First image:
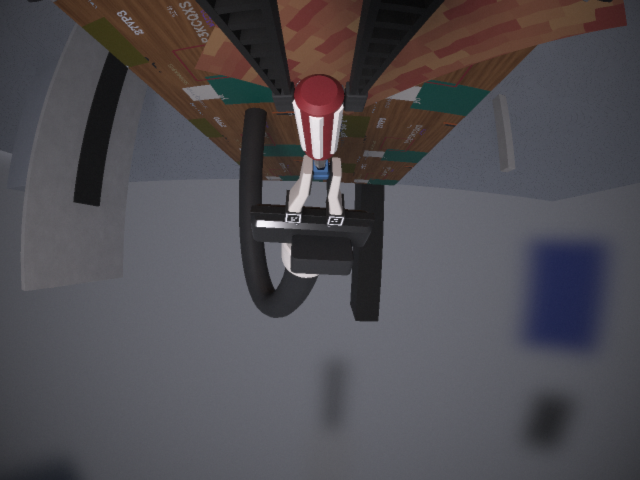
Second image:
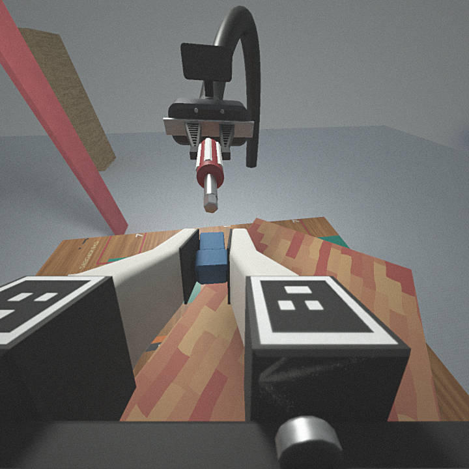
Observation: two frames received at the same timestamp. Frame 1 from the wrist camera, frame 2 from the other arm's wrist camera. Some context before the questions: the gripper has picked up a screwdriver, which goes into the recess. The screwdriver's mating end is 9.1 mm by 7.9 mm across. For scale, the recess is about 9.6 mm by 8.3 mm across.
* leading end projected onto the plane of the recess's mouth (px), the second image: [211, 232]
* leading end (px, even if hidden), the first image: [320, 163]
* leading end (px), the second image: [210, 208]
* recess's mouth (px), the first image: [320, 165]
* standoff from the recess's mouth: 22.2 mm
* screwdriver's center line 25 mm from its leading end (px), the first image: [320, 152]
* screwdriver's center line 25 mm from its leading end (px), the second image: [210, 187]

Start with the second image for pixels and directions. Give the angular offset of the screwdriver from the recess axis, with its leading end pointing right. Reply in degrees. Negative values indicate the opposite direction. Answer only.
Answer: 0

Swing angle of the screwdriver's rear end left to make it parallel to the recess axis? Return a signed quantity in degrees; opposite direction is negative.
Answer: 0

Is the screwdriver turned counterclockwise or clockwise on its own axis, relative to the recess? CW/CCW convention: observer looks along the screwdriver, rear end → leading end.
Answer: counterclockwise
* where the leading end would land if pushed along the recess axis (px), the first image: [320, 170]
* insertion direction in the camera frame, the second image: [0.11, 0.69, -0.71]
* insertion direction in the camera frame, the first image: [0.00, 0.03, 1.00]

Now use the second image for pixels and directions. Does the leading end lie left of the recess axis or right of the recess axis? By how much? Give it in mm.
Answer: 0.7 mm left
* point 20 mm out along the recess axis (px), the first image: [320, 158]
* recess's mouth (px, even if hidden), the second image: [212, 239]

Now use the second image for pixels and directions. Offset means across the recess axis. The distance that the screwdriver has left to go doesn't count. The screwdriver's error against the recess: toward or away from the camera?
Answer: Toward

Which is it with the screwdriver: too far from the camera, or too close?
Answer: Too close to the camera, 4.6 mm.
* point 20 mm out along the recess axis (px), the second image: [212, 216]

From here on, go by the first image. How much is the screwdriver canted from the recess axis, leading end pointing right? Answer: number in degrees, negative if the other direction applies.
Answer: 0

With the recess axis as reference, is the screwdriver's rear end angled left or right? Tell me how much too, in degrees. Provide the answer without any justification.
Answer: 0 degrees
